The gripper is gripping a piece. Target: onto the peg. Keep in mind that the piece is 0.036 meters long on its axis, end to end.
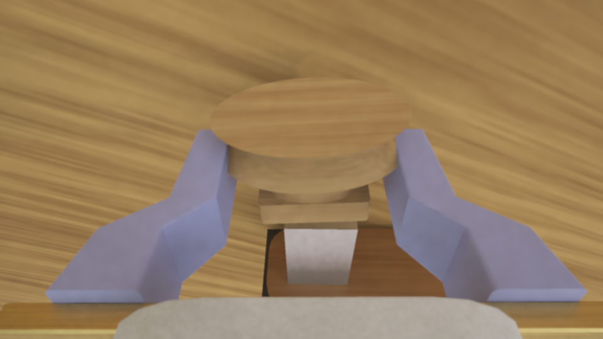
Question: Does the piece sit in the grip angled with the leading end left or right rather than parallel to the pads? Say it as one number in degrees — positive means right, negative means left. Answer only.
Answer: +3

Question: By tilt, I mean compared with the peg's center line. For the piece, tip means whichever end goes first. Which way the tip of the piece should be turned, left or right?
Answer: It should be turned to the left.

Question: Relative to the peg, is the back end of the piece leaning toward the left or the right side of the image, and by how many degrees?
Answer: Toward the left side, 3 degrees

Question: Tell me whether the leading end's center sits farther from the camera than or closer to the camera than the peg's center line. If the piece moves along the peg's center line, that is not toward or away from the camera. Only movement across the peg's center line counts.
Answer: closer

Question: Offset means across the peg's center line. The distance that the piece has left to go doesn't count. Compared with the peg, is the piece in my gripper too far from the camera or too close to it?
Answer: It's too close to the camera.

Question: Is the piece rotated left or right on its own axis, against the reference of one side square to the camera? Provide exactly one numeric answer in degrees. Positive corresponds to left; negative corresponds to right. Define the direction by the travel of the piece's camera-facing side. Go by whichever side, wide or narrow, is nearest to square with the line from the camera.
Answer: +1

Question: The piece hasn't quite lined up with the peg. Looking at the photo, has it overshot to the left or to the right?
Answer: It has overshot to the left.

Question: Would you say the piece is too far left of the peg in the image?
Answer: Yes

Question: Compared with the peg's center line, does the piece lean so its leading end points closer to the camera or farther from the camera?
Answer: closer
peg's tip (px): [320, 216]
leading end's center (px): [314, 199]
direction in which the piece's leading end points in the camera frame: [0.06, 0.67, 0.74]
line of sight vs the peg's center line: 34°
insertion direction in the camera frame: [0.01, 0.65, 0.76]
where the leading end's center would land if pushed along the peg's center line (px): [313, 226]
